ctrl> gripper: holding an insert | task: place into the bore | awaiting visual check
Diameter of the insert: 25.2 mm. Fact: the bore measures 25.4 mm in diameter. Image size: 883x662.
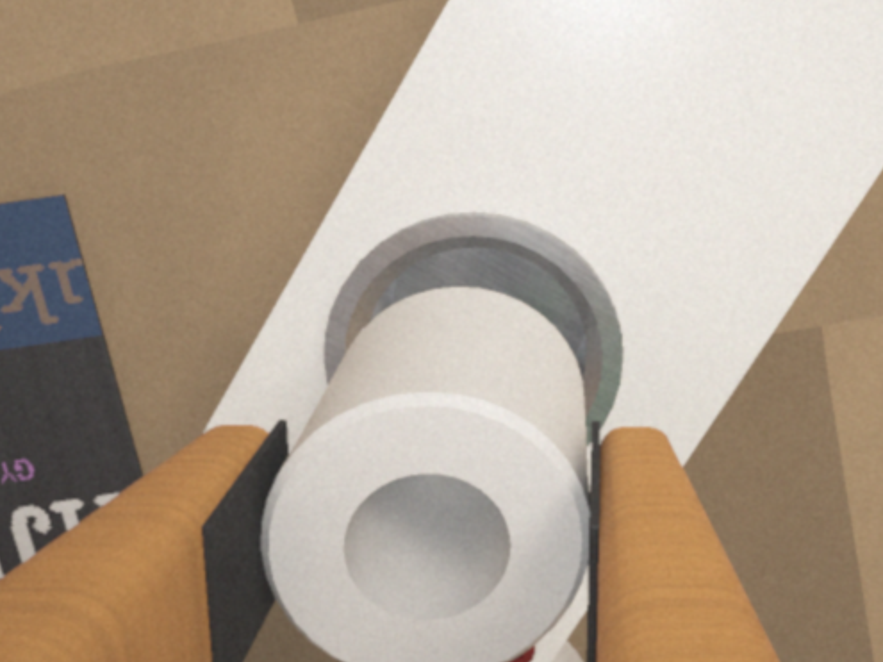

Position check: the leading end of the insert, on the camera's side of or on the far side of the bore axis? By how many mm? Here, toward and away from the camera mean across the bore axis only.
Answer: 0.0 mm

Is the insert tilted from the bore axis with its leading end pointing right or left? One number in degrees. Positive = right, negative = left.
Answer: -2.4

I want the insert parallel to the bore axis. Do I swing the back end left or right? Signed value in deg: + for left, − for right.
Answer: +2.4
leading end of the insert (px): (461, 403)
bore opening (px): (474, 359)
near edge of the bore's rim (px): (508, 258)
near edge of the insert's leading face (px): (497, 292)
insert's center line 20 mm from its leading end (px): (436, 512)
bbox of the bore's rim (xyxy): [362, 253, 585, 459]
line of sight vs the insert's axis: 26.1°
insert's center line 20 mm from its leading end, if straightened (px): (425, 512)
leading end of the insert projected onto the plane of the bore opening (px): (475, 359)
